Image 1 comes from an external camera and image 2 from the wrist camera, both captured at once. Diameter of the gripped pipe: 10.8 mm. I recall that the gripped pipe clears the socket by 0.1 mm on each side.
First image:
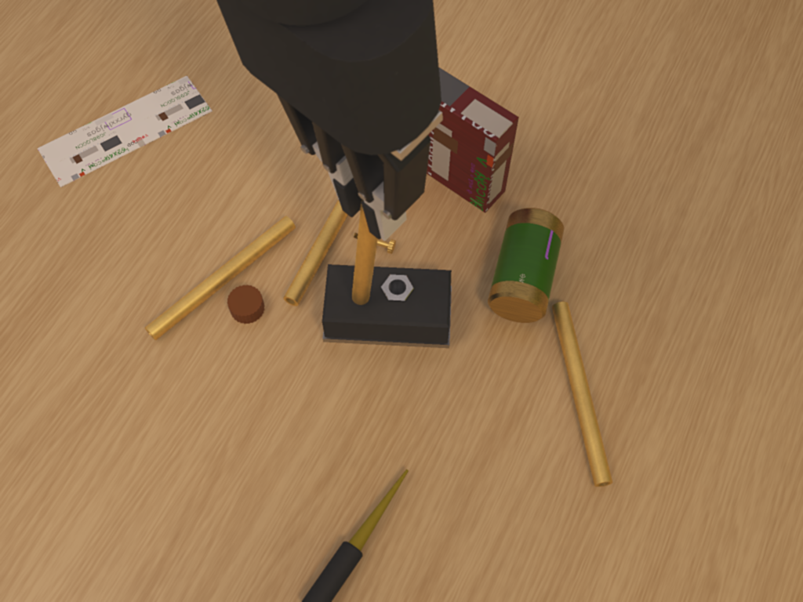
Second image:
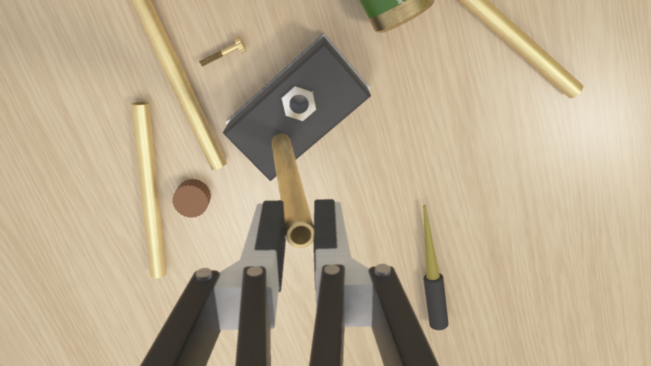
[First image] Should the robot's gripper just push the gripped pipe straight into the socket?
No. Swing the gripped pipe's tail end 5° left and 5° to the far side, pivoting on its leading end. Move the gripped pipe 23 mm right and 7 mm to the far side. Then push it straight in.
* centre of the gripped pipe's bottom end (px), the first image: (360, 296)
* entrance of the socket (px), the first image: (397, 287)
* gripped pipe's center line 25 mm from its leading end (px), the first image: (362, 280)
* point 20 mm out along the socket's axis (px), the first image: (397, 271)
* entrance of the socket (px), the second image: (299, 104)
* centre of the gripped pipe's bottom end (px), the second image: (281, 142)
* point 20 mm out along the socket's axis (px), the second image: (298, 112)
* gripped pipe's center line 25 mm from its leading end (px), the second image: (283, 156)
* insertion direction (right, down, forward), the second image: [-0.02, -0.36, 0.93]
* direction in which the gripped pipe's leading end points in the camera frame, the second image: [-0.14, -0.35, 0.93]
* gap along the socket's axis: 3 mm
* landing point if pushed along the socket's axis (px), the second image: (281, 141)
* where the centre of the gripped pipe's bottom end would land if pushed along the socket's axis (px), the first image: (360, 298)
